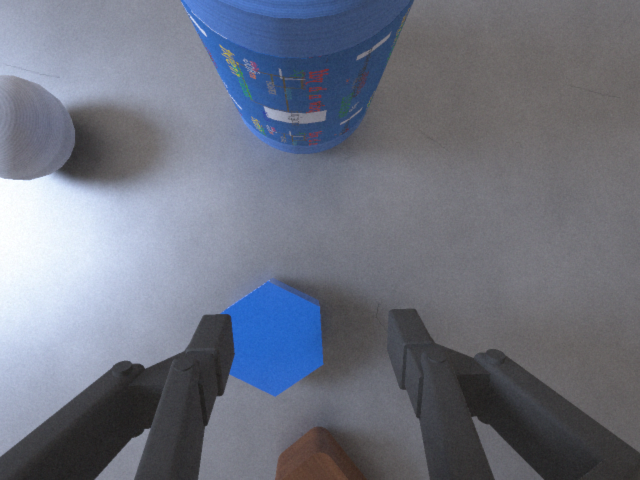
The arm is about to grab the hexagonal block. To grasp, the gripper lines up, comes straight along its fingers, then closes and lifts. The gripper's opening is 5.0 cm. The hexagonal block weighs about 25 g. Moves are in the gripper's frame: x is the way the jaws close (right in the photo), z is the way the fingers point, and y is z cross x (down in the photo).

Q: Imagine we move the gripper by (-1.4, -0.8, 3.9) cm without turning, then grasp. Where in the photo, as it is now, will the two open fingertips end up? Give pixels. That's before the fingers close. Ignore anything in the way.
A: (214, 267) and (336, 264)

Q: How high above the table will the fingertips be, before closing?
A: 1.6 cm

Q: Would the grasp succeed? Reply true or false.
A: false

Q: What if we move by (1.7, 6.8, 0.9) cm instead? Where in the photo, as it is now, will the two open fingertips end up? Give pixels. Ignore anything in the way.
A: (293, 469) and (417, 464)

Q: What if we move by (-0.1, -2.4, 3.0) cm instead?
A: (239, 236) and (372, 233)

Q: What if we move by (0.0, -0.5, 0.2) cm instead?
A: (233, 316) and (386, 312)

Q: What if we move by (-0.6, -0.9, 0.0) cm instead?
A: (212, 311) and (370, 306)

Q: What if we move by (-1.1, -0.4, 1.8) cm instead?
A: (210, 300) and (348, 296)
